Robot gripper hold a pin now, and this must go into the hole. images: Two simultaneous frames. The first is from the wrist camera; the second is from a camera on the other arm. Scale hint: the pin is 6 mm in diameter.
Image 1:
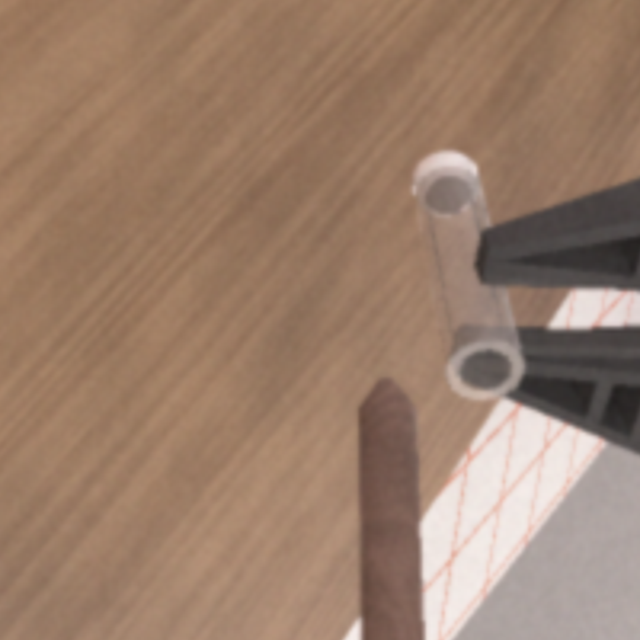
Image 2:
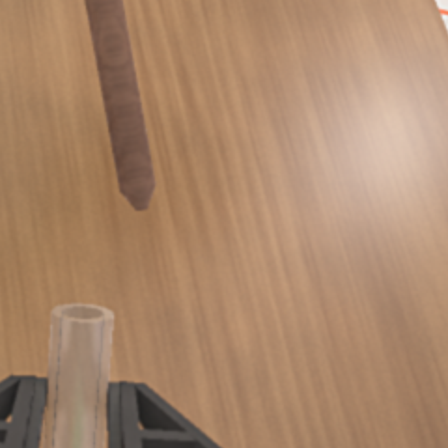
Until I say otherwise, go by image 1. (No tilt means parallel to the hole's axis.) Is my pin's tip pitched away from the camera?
No.
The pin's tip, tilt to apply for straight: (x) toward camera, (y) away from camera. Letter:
y
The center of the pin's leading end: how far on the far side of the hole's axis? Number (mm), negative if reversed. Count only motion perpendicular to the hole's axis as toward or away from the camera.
-13
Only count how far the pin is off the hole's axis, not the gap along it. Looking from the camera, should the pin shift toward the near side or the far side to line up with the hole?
Far side
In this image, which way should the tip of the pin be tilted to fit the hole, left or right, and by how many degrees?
Left, 6 degrees
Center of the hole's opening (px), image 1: (485, 370)
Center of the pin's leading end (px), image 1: (386, 382)
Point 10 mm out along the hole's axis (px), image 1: (497, 428)
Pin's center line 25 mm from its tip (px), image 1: (392, 599)
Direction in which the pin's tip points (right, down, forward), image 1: [-0.05, -0.83, 0.56]
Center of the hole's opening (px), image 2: (82, 312)
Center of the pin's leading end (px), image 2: (141, 209)
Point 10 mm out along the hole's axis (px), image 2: (87, 245)
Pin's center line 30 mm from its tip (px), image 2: (108, 26)
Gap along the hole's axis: 13 mm
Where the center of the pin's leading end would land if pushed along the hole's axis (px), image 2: (135, 290)
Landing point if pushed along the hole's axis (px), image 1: (375, 303)
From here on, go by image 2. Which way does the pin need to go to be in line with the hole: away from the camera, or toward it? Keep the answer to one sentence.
It needs to go toward the camera.
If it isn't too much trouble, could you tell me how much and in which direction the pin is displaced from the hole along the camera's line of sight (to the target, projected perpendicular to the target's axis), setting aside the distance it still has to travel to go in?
15 mm away from the camera
